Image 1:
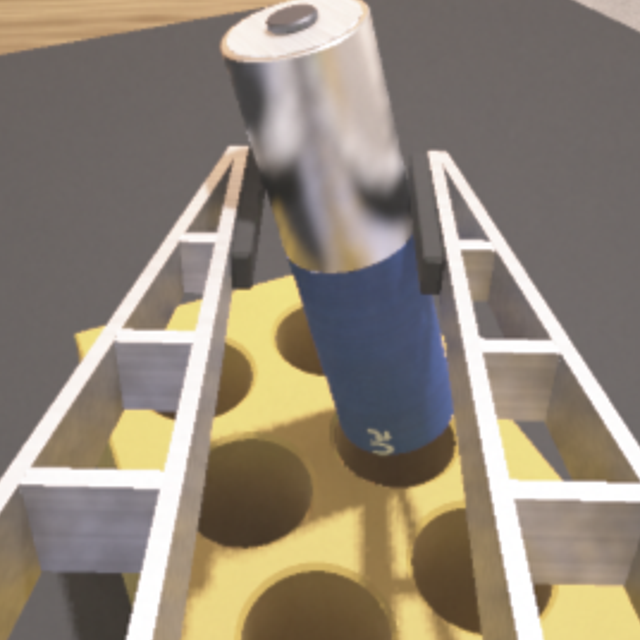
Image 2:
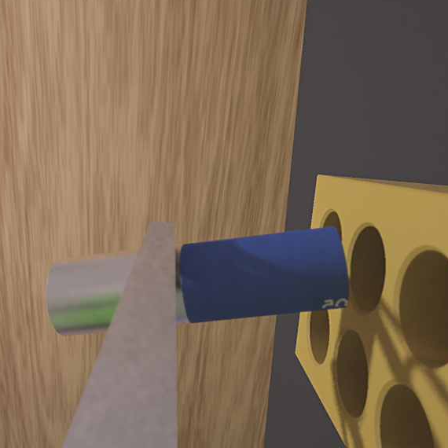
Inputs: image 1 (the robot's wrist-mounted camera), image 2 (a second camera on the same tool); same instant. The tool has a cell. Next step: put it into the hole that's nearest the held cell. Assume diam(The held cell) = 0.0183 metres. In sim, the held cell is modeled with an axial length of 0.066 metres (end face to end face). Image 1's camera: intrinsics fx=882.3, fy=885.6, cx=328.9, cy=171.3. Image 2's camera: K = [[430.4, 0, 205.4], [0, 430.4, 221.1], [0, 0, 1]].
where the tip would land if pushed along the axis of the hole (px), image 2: (363,268)
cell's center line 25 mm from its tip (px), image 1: (363,284)
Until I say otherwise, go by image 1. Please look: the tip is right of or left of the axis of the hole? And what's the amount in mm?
0.0 mm
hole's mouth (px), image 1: (394,433)
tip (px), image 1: (397,408)
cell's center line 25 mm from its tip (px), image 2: (228,278)
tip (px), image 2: (339,266)
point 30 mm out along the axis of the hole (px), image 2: (231,258)
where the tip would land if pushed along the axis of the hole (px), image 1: (394,433)
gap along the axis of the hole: 5.5 mm
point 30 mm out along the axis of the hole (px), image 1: (408,286)
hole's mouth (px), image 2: (363,268)
